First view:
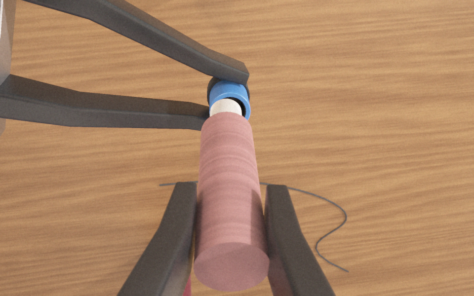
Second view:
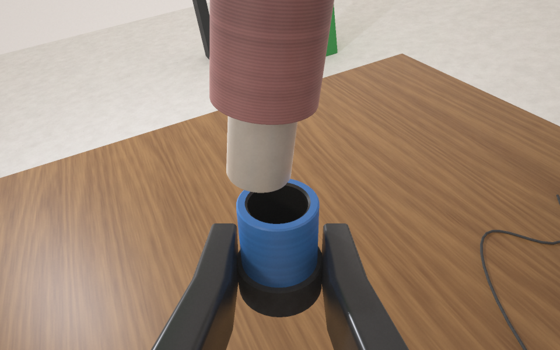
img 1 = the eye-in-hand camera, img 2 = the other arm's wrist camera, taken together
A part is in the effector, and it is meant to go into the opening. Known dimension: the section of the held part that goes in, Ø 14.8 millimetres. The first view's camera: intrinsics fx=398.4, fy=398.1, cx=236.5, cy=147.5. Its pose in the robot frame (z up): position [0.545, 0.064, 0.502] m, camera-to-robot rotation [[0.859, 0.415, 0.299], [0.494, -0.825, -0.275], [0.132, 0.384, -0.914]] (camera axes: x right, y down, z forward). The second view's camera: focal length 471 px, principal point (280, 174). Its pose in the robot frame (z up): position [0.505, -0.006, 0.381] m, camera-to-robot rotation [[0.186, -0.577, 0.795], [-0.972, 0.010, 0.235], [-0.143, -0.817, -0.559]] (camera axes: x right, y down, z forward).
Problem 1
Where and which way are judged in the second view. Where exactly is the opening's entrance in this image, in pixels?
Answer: (277, 201)
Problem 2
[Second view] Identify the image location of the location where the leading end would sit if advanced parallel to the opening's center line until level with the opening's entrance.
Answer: (261, 213)
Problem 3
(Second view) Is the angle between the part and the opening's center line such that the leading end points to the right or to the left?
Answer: Left
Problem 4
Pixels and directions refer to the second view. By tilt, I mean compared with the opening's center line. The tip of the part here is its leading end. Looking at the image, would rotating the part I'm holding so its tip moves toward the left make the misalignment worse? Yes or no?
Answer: Yes
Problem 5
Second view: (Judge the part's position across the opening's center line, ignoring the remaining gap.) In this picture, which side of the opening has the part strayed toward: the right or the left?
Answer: It has strayed toward the left.
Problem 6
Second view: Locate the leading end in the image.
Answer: (258, 174)
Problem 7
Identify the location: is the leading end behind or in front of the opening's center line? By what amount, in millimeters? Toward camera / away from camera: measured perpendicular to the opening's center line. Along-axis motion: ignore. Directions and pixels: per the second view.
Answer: 4 mm in front
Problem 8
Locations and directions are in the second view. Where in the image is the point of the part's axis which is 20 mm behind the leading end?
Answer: (264, 94)
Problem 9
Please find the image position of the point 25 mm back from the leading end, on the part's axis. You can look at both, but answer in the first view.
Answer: (226, 141)
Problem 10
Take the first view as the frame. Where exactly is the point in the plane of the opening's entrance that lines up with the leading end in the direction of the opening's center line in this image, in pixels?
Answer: (224, 102)
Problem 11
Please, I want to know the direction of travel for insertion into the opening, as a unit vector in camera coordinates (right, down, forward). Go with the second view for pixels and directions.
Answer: [0.02, 0.80, 0.59]
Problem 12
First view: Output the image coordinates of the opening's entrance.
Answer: (230, 111)
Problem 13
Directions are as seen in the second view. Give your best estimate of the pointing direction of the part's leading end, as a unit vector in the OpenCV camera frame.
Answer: [-0.09, 0.82, 0.57]
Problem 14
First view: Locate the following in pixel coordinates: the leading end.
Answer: (225, 111)
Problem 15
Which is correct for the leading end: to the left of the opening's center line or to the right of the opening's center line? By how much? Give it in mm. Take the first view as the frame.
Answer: 2 mm left
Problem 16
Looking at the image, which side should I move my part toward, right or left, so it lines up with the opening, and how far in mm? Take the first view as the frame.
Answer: Right, 2 mm
